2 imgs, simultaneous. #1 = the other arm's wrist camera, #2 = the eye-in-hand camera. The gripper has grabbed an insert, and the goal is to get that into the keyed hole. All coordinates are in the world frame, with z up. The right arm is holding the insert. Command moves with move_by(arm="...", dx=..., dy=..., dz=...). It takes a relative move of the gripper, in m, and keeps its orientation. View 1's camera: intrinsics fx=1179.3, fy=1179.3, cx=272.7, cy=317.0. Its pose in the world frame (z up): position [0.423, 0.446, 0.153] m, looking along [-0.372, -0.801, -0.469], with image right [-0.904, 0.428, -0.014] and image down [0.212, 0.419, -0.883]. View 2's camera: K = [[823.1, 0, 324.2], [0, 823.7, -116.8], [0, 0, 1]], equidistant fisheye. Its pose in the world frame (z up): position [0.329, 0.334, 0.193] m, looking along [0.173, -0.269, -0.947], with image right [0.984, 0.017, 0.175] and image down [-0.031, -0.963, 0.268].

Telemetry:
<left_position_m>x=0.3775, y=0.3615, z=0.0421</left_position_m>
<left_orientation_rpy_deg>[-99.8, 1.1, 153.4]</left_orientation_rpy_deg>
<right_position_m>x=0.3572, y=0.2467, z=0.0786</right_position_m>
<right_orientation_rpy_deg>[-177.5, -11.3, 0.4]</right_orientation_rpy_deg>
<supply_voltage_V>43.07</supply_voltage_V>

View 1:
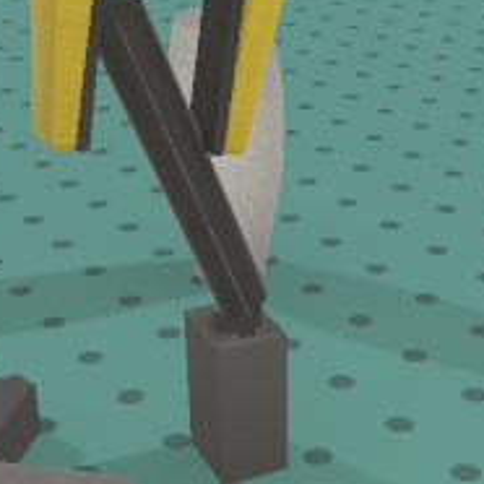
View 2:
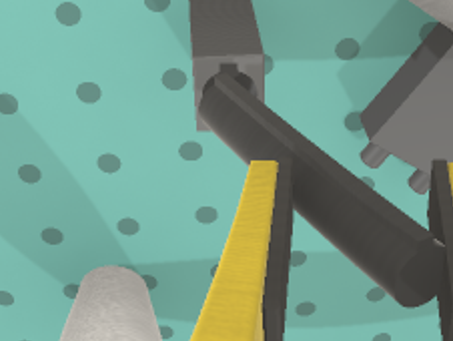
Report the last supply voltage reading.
43.07 V
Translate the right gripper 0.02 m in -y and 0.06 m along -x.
move_by(arm="right", dx=-0.0600, dy=-0.0200, dz=0.0000)
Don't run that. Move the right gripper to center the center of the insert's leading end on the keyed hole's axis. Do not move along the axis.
move_by(arm="right", dx=0.0019, dy=-0.0002, dz=0.0000)
